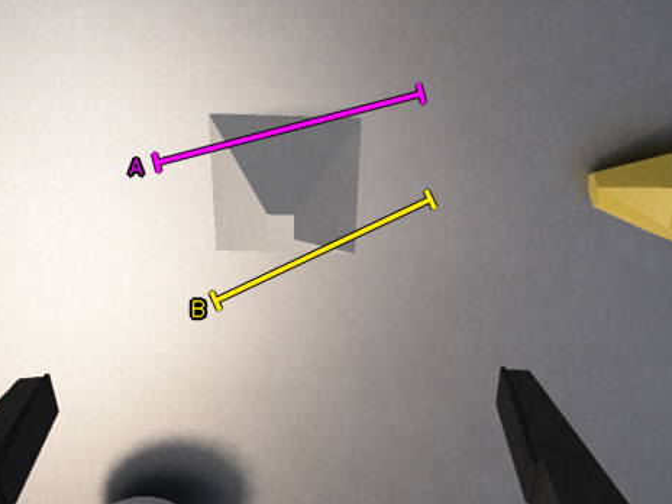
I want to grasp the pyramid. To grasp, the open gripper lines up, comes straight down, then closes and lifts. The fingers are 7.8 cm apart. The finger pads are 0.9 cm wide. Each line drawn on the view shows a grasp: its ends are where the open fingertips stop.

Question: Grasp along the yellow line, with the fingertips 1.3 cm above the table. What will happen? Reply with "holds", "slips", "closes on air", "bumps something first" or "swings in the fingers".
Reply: slips
